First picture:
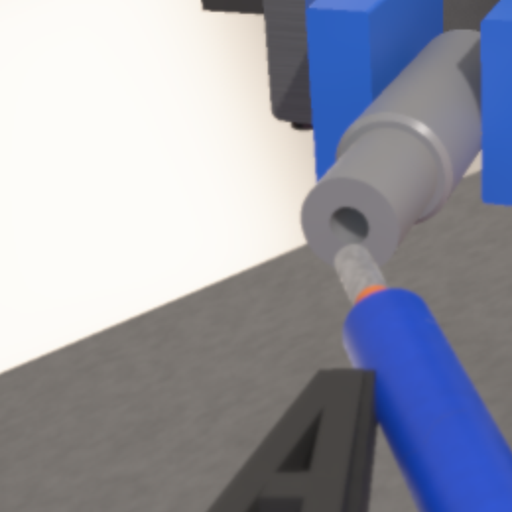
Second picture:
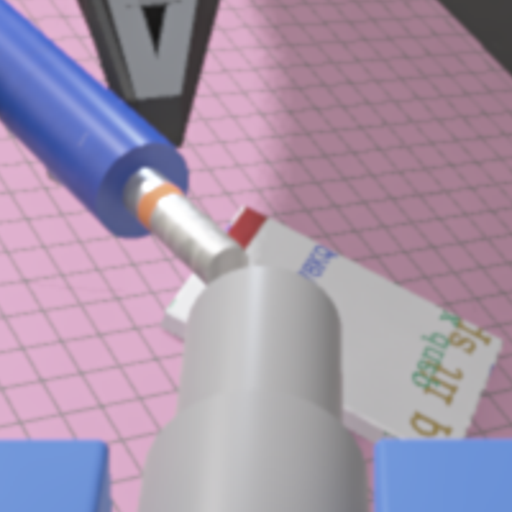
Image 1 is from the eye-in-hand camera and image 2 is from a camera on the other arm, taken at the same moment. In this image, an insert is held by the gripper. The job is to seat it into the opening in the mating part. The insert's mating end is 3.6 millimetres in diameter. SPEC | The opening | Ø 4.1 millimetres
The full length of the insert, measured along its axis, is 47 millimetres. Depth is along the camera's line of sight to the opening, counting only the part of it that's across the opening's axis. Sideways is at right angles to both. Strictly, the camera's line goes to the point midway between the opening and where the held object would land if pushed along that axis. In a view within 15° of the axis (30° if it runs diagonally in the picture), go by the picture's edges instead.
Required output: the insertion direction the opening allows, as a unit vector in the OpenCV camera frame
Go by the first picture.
[0.25, -0.38, 0.89]
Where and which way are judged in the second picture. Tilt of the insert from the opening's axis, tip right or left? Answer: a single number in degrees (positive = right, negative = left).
32
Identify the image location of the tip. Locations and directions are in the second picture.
(227, 269)
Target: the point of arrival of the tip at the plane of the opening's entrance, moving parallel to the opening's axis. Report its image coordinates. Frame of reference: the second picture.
(221, 332)
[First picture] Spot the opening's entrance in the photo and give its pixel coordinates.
(349, 225)
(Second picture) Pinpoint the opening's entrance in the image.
(263, 332)
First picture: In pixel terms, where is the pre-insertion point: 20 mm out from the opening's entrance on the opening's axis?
(272, 322)
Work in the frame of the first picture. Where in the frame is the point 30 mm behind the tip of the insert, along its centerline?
(446, 444)
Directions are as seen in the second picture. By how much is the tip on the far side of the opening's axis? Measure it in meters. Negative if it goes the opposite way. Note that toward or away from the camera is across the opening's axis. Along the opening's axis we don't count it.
0.0003
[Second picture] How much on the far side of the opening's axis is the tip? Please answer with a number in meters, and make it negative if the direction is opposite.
0.0003
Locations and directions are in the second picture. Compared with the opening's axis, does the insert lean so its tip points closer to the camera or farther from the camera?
closer
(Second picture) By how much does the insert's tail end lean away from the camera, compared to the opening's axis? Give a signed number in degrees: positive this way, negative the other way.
5
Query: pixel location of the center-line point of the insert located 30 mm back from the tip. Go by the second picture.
(48, 102)
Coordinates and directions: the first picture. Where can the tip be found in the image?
(352, 260)
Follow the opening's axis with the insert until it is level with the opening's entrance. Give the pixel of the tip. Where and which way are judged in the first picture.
(376, 228)
